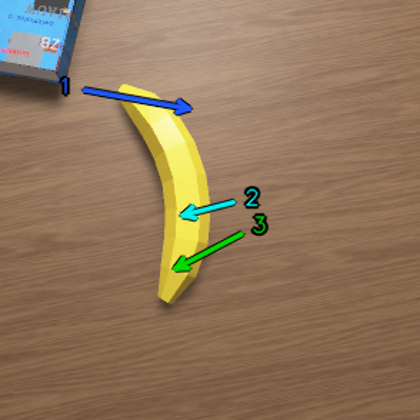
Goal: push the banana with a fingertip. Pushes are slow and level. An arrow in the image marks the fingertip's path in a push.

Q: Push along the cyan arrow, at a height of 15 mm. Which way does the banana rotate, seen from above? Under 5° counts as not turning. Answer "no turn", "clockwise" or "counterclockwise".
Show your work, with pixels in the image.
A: The push goes from (233, 202) to (183, 215).
In the image, it goes mostly left.
The center of mass is at (174, 181).
The push's line passes below the center of mass.
Pushing left, below the center of mass, turns it clockwise.
Answer: clockwise
